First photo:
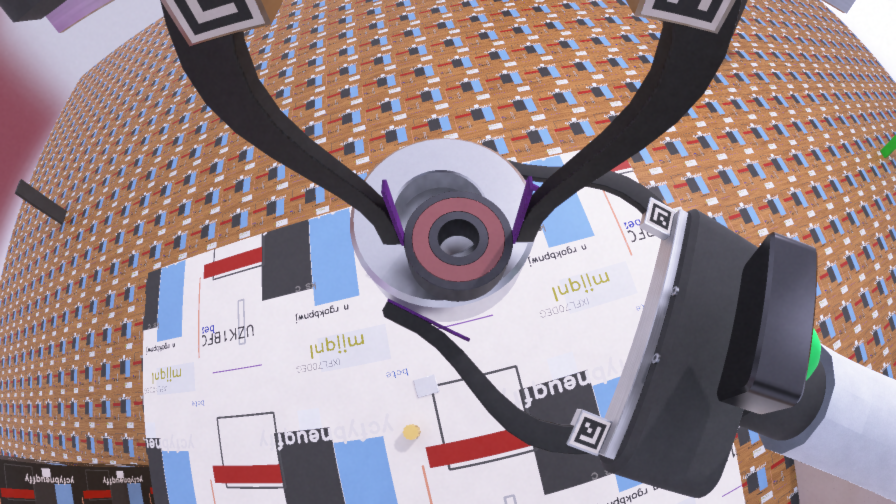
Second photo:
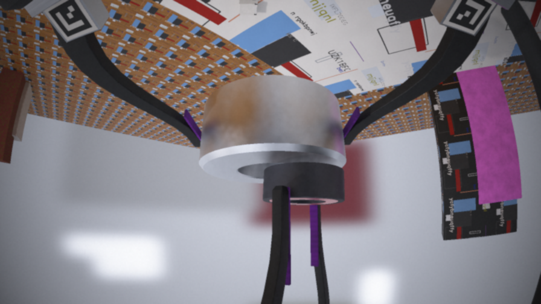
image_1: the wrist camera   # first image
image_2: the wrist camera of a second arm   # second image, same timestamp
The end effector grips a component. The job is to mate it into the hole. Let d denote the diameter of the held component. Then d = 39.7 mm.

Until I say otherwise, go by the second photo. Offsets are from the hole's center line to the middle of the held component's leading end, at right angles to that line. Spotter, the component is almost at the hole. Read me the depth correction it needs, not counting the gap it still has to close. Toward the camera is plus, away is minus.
-14.7 mm
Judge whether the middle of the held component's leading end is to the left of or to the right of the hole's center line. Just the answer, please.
Right
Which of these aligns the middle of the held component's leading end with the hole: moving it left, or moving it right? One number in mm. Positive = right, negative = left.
-16.1
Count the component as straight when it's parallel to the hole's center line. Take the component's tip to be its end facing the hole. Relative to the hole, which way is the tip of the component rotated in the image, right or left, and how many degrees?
Right, 3 degrees
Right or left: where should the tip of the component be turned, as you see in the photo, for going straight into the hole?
left
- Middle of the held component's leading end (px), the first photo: (457, 253)
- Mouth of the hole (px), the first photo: (439, 211)
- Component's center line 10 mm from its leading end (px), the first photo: (458, 242)
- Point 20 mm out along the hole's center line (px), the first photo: (436, 187)
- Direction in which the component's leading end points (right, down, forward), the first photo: [0.00, 0.39, 0.92]
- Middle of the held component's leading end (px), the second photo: (303, 172)
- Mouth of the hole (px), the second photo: (273, 172)
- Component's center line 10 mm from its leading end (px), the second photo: (303, 192)
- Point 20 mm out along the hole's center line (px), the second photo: (273, 207)
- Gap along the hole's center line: 4.0 mm
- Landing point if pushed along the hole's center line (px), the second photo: (303, 164)
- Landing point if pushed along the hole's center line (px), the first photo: (457, 256)
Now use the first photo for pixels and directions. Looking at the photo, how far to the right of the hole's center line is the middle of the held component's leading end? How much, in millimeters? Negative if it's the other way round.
6.1
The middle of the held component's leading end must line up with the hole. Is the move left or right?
Left
